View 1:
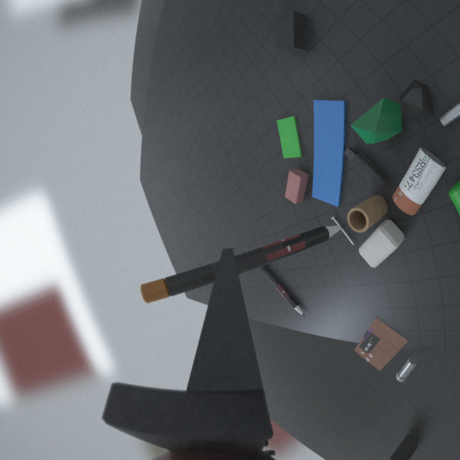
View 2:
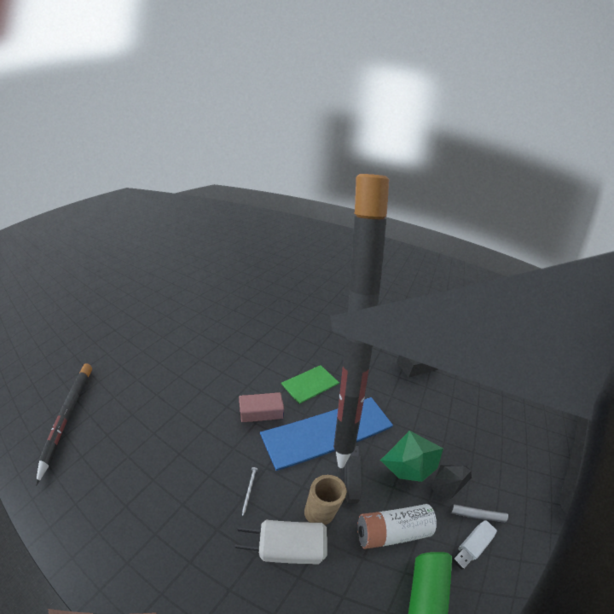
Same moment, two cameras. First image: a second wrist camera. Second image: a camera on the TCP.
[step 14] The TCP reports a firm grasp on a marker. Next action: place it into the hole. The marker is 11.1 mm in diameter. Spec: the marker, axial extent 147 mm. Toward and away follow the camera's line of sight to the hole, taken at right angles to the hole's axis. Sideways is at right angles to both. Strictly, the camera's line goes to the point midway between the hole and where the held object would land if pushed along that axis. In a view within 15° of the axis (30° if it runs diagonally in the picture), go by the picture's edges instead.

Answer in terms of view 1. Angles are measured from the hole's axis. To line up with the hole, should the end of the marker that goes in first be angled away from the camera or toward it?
away
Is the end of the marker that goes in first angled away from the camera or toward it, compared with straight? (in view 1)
toward
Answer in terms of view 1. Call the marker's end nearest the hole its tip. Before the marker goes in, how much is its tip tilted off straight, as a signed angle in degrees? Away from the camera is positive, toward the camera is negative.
-6°
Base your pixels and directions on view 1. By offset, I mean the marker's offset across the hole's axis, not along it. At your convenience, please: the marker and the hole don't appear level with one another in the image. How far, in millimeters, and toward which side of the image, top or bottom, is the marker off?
Toward the top, 2.5 mm
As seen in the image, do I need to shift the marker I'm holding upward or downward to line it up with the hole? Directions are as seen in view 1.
downward
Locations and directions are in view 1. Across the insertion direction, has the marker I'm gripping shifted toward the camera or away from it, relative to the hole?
It has shifted toward the camera.
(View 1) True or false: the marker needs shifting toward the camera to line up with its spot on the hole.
False
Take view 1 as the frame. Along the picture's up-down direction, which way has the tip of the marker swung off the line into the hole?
Downward
